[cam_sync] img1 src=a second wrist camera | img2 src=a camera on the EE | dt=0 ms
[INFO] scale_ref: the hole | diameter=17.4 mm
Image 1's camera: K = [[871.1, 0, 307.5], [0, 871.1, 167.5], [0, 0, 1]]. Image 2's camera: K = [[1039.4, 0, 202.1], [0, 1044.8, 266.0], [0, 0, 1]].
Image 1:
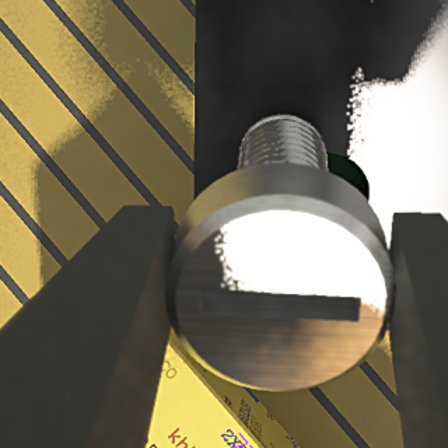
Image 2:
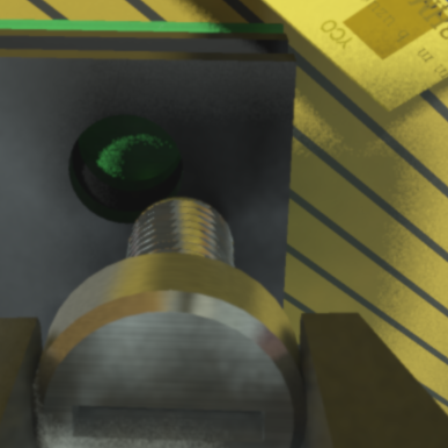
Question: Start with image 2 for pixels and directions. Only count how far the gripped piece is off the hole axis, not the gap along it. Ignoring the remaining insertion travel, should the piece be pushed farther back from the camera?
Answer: No.
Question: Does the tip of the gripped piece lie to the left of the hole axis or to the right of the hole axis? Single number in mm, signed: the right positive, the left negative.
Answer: 9.4
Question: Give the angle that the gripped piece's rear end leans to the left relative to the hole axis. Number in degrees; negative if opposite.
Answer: 1
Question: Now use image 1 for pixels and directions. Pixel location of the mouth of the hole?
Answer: (325, 194)
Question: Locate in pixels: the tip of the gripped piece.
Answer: (282, 153)
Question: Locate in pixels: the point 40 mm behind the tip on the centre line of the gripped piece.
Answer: (281, 267)
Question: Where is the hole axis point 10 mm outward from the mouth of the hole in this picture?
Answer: (326, 218)
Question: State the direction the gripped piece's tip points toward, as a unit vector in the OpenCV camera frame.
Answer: [-0.02, -0.41, 0.91]
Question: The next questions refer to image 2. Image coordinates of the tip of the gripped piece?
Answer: (180, 243)
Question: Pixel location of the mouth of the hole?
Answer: (125, 170)
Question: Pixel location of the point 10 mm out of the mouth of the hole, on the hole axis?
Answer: (121, 193)
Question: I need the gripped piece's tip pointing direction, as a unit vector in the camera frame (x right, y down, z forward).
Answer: [0.01, -0.41, 0.91]
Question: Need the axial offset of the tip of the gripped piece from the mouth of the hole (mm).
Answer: 4.5 mm
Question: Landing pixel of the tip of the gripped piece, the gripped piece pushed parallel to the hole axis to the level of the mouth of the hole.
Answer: (181, 232)
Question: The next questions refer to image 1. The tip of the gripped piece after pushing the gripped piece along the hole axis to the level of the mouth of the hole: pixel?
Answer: (283, 143)
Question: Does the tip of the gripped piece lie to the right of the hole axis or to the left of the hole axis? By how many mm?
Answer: Left, 7.8 mm
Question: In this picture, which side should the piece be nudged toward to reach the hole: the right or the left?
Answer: It should be nudged toward the right.
